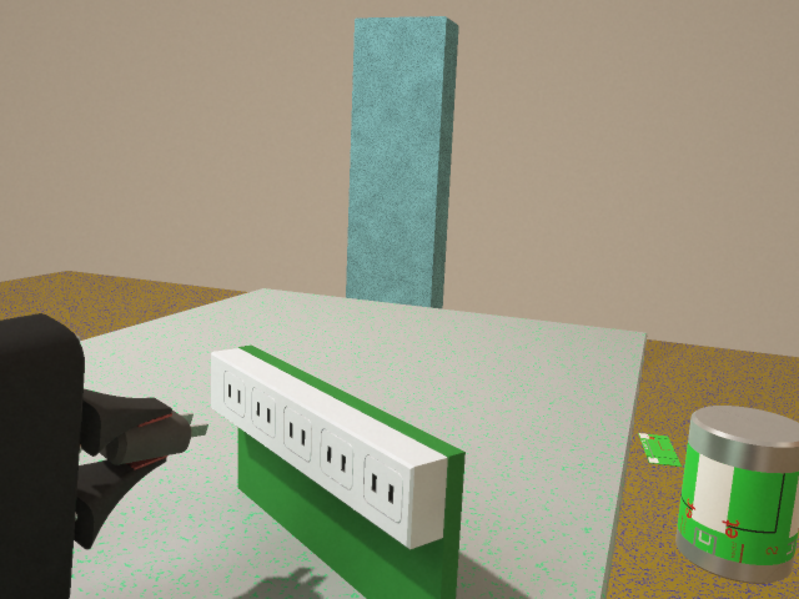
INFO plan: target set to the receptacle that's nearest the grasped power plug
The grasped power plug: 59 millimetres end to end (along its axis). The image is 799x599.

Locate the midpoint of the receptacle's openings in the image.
(263, 412)
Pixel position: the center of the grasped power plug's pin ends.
(199, 423)
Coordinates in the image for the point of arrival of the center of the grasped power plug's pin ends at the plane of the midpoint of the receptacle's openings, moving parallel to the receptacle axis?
(262, 411)
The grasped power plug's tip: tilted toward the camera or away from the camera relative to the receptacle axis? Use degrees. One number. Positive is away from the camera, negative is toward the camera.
20
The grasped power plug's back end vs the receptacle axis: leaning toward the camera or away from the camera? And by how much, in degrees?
Toward, 20°
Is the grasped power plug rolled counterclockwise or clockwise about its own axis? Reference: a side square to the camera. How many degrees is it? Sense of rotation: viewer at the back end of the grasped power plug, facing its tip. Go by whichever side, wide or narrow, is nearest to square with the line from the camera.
Clockwise, 32°
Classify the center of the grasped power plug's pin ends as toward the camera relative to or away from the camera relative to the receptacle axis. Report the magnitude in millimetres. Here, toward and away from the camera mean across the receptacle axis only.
Away, 1.3 mm
